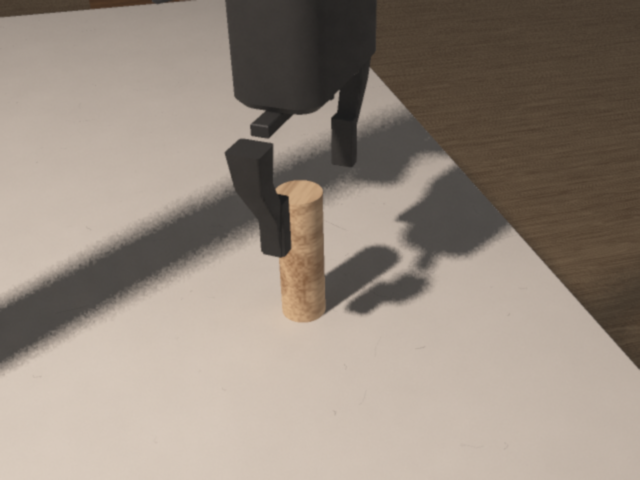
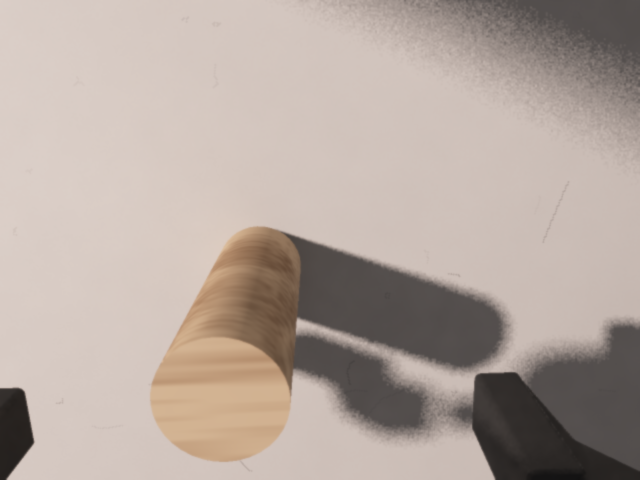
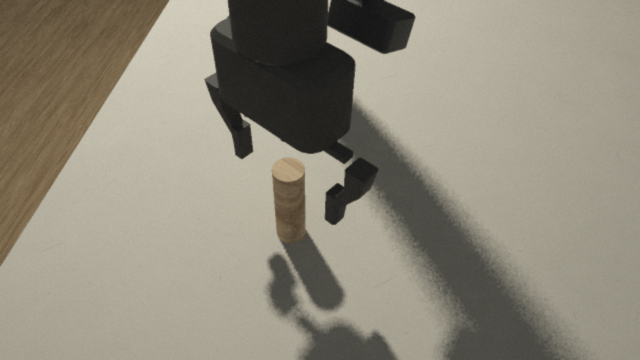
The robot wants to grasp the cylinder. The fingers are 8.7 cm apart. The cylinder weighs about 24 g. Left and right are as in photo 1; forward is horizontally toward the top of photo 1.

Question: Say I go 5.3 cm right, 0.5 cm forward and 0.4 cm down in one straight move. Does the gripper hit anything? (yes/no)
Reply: no
